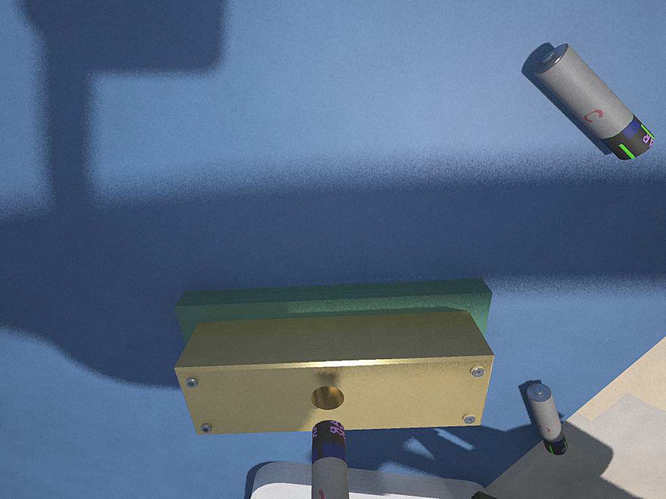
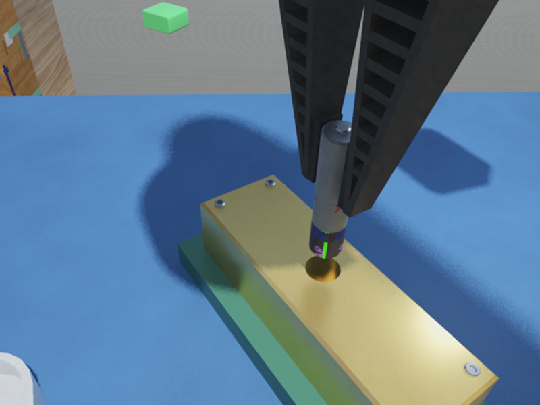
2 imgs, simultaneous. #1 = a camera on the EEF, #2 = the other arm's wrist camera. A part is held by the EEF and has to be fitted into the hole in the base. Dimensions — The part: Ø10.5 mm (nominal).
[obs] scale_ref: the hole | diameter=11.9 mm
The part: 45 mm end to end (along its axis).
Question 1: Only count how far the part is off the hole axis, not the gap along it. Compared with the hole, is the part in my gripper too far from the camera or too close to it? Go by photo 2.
It's too close to the camera.
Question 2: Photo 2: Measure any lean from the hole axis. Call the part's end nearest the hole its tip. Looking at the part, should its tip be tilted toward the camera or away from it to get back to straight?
toward
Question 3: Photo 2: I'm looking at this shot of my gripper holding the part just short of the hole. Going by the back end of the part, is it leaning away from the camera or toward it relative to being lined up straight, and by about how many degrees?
Toward the camera, 3.6°
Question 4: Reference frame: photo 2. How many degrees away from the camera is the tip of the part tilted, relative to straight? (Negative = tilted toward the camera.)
3.6°
